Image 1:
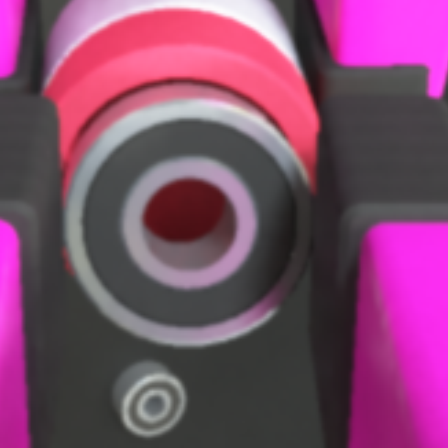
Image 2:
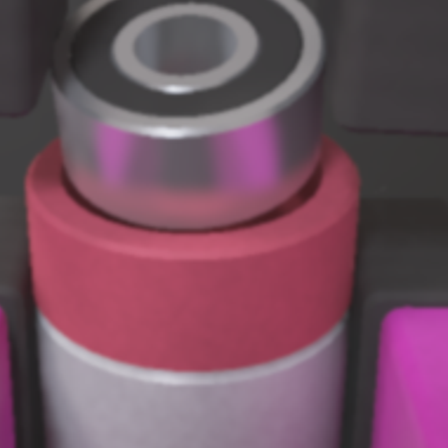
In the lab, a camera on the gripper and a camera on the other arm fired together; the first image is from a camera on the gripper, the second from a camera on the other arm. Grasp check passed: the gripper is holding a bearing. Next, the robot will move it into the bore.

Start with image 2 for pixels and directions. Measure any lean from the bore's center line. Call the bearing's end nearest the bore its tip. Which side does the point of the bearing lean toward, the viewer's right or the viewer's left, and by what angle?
The viewer's right, 2°

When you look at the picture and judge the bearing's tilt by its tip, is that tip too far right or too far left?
The tip is too far right.

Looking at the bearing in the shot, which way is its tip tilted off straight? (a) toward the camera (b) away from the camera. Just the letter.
b
